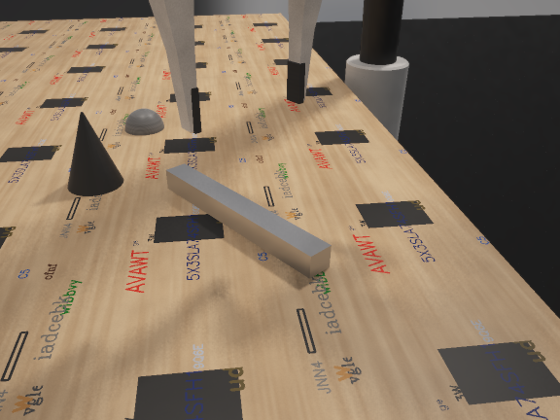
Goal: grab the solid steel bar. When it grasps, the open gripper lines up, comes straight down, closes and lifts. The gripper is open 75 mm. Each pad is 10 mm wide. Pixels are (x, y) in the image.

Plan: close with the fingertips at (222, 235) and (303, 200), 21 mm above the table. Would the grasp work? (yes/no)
no
